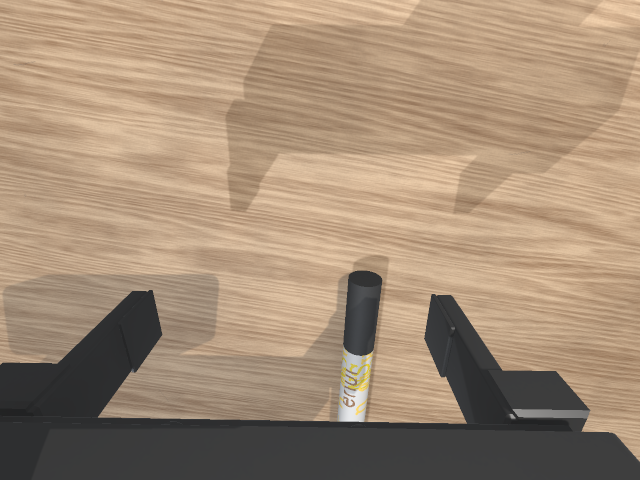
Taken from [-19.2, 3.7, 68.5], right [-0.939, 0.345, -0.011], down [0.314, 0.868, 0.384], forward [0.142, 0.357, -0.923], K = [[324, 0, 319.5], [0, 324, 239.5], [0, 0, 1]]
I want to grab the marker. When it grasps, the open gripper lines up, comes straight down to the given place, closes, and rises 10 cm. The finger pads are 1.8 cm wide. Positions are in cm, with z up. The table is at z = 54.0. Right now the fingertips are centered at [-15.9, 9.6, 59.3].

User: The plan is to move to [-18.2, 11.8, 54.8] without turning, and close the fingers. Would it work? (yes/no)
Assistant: yes

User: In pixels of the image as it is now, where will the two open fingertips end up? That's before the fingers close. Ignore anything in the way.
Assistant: [266, 281] and [457, 283]

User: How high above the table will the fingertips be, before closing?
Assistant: 0.8 cm

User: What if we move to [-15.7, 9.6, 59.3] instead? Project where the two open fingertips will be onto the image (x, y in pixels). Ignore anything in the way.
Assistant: [152, 314] and [420, 318]
